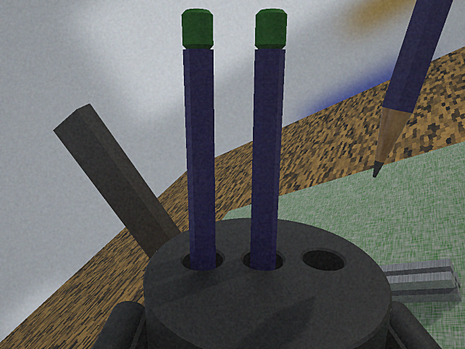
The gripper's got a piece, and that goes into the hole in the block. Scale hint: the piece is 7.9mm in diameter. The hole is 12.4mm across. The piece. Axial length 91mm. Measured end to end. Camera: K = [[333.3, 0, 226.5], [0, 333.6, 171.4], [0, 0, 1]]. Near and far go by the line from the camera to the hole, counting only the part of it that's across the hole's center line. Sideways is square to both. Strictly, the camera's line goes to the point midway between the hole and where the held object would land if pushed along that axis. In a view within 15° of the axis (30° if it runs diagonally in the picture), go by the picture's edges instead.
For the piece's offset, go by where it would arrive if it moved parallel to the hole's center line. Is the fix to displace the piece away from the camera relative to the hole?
Yes

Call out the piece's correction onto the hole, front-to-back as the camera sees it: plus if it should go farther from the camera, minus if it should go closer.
+4.8 mm

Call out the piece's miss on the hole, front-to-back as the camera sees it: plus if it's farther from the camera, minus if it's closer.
-4.8 mm

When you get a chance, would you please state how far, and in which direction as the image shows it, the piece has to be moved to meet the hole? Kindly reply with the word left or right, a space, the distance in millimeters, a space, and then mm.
left 11.1 mm

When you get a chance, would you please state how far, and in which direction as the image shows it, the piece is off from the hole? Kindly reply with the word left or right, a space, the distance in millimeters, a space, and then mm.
right 11.1 mm

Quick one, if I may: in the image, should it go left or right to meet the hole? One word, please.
left

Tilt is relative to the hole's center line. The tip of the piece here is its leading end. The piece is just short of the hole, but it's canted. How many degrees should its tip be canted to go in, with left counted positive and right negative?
-10.5°
